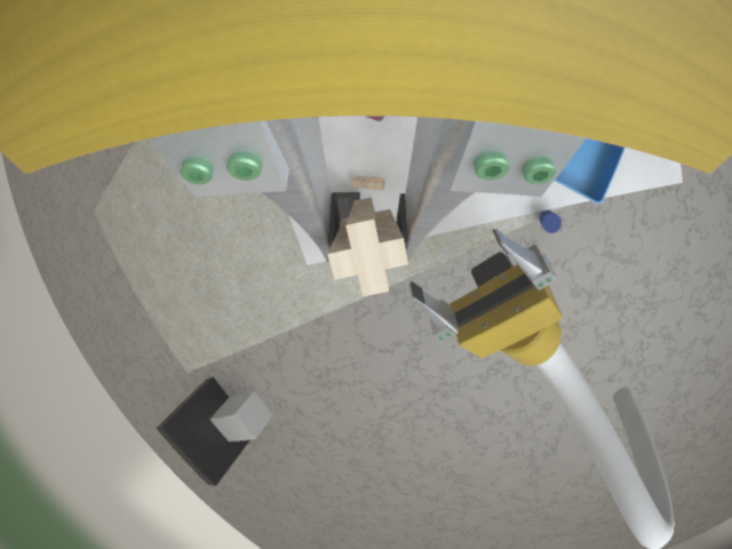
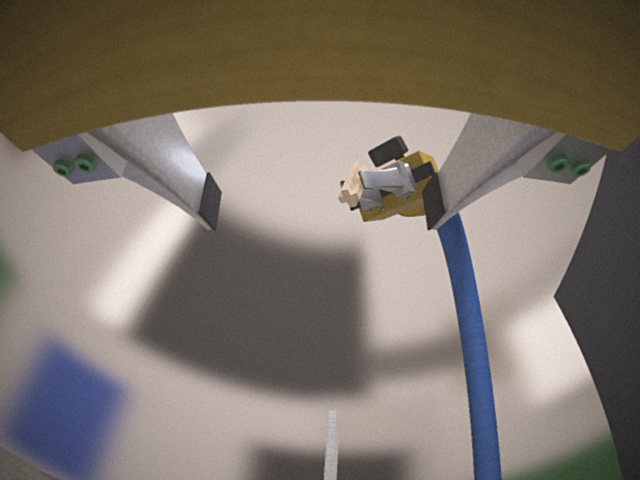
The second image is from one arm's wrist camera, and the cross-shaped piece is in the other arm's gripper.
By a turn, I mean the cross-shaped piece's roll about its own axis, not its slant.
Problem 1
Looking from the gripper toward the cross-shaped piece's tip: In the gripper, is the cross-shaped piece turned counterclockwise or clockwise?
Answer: counterclockwise
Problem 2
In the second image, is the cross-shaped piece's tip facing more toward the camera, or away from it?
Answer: toward
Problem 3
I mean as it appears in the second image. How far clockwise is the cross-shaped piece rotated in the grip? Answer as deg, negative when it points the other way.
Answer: 12
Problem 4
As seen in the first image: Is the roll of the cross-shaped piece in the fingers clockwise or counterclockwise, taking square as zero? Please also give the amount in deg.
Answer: counterclockwise, 12 degrees
